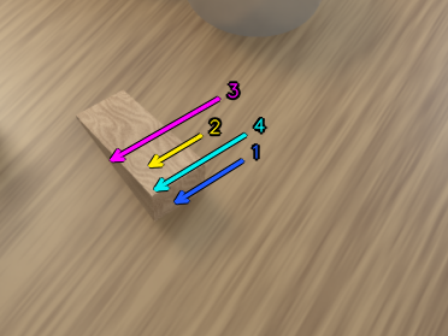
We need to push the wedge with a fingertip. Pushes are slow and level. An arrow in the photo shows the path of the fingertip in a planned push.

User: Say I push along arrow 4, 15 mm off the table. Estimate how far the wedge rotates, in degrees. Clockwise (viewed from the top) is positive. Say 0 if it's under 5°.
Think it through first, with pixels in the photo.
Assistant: The push goes from [244, 135] to [156, 188].
In the photo, it goes mostly left.
The center of mass is at [148, 157].
The push's line passes below the center of mass.
Pushing left, below the center of mass, turns it clockwise.
Answer: 31
